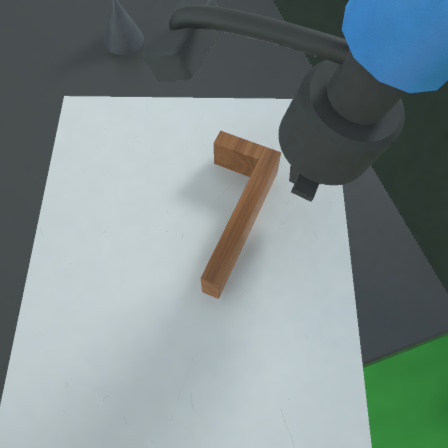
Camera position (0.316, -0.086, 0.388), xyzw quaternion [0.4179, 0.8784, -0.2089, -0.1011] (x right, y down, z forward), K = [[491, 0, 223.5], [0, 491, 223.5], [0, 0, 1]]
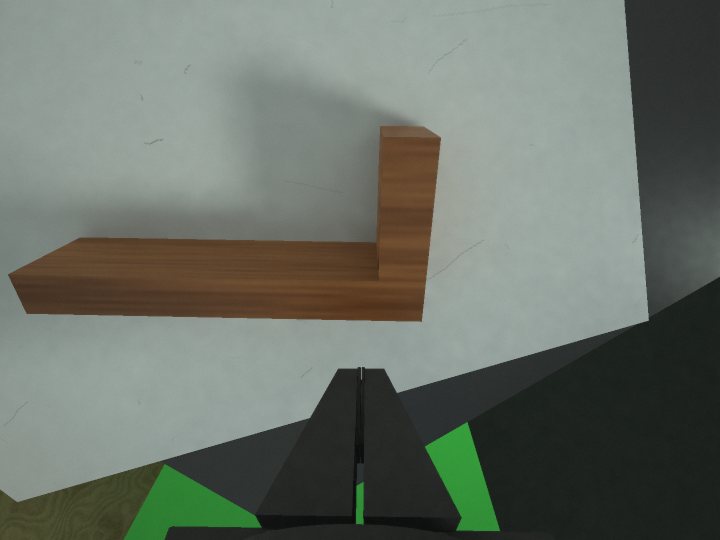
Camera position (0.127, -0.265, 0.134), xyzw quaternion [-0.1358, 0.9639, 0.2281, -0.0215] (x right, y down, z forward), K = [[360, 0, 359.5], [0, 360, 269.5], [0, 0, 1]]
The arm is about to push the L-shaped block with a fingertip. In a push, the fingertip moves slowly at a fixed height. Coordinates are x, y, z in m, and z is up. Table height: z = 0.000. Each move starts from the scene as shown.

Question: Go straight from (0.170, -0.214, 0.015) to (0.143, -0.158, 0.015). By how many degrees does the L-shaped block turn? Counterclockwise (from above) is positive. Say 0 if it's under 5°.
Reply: 37

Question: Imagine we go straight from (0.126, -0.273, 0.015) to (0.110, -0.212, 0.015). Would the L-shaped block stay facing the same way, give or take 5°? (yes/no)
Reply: no

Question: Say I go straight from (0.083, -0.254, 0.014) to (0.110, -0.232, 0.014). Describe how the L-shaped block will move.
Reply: It slides along with almost no turn.

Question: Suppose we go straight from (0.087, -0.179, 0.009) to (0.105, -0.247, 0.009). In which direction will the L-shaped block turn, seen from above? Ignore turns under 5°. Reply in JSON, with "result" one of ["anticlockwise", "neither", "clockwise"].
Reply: {"result": "anticlockwise"}

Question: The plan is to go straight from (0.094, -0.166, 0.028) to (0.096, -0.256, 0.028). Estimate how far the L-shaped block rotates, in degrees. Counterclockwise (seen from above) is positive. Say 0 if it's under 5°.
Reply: 32
